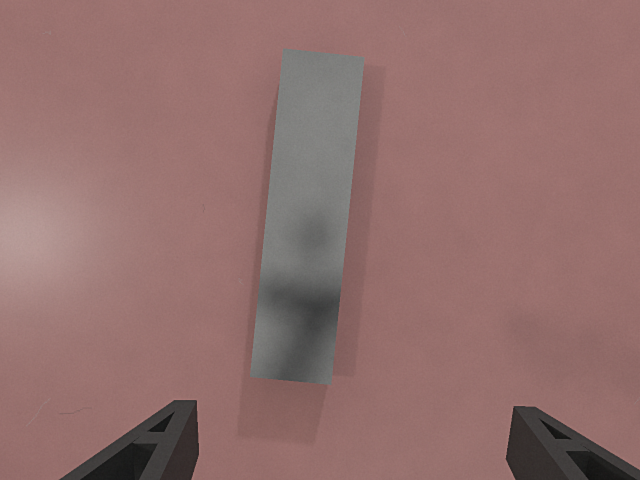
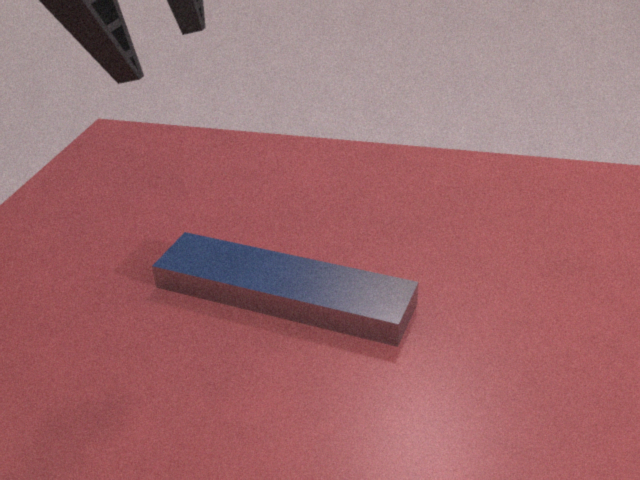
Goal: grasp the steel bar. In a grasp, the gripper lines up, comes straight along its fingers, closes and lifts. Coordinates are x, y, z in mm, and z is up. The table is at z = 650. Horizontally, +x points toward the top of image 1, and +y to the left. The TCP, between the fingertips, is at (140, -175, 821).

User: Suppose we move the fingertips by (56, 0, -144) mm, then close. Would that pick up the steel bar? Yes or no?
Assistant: No

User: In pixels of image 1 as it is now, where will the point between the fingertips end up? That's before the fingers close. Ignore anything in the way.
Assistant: (330, 210)

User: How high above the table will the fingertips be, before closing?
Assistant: 27 mm

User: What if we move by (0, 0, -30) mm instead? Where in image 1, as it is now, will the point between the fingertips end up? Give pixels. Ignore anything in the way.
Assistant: (345, 387)
